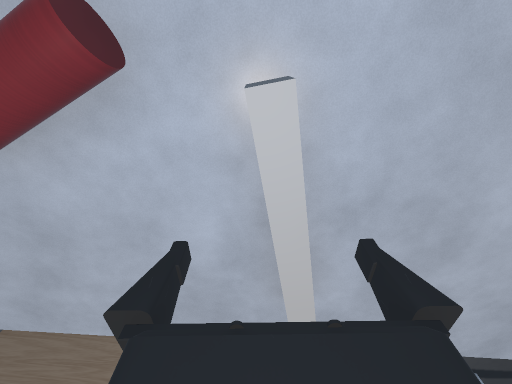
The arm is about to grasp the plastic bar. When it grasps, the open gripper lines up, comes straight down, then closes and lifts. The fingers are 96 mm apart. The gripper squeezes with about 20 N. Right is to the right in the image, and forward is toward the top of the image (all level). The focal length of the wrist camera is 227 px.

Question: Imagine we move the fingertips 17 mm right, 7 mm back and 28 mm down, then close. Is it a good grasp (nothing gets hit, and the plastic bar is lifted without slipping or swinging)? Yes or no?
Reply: Yes

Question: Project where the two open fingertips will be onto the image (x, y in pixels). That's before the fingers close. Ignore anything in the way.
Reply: (225, 228) and (362, 226)

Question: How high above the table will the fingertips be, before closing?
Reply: 14 mm
